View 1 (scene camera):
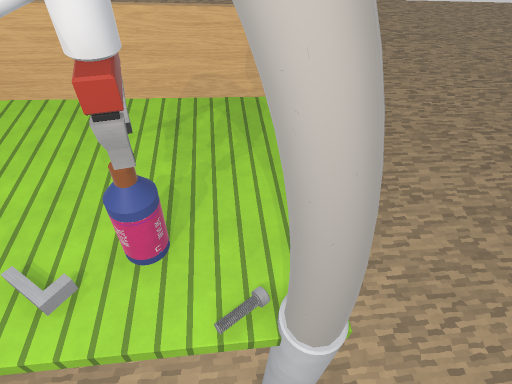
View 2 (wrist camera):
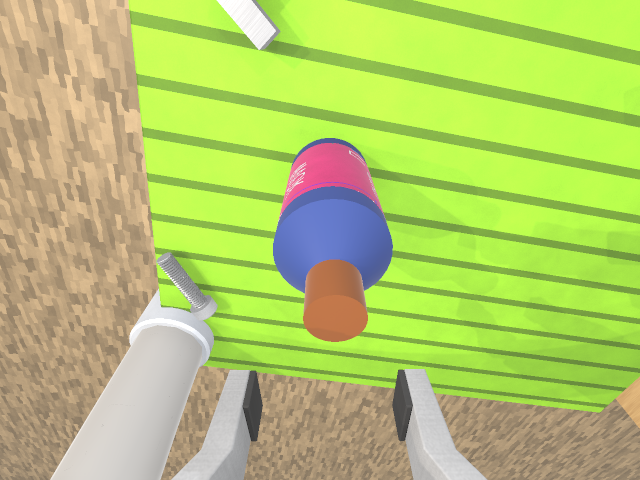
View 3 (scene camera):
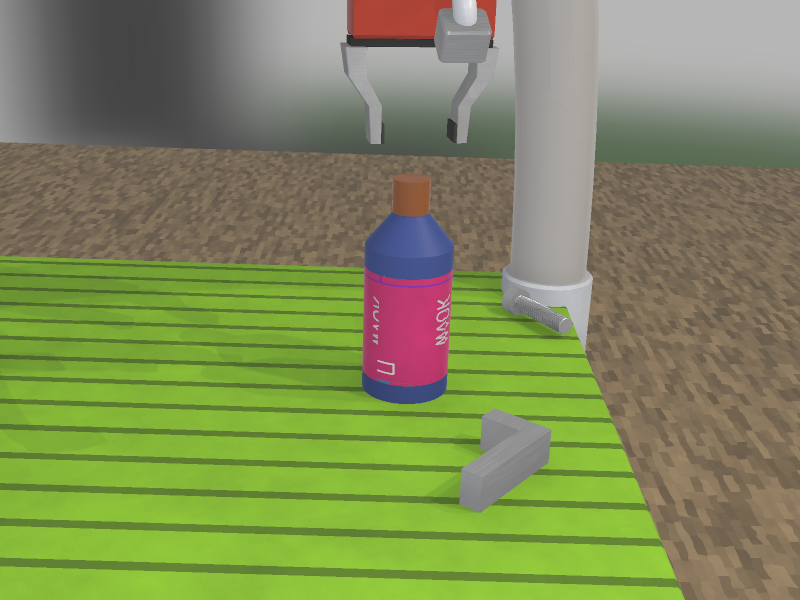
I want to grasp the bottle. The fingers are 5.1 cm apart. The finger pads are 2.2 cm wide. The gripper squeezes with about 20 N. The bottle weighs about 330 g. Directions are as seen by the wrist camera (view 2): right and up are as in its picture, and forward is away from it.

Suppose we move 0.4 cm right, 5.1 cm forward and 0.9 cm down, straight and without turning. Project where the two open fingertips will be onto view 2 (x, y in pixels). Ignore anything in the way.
(284, 361) and (380, 360)

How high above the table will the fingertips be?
15.5 cm

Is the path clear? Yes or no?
Yes

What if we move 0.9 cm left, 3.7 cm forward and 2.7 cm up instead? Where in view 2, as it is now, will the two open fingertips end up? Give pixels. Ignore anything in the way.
(256, 299) and (359, 298)

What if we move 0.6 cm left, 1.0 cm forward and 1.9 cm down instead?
(249, 424) and (374, 423)
